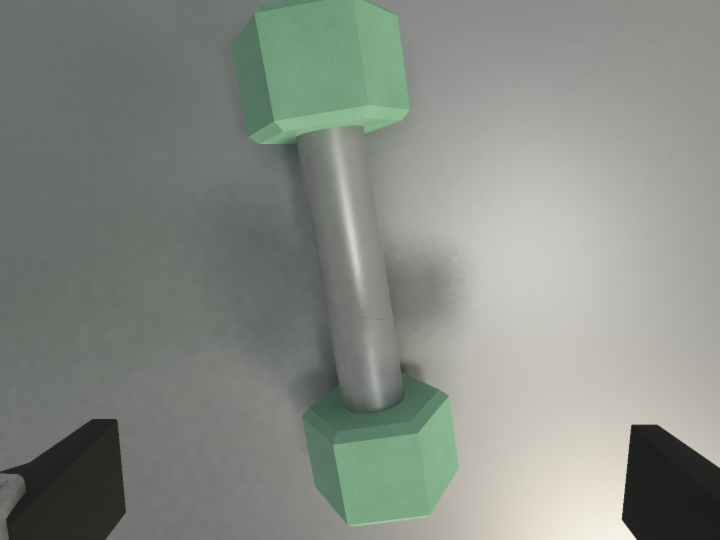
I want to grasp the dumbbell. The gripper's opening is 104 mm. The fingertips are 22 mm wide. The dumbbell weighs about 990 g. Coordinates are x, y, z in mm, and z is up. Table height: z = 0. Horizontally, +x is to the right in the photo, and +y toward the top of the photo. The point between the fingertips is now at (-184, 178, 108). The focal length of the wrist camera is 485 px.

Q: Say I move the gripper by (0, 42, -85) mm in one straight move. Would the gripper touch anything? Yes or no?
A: No
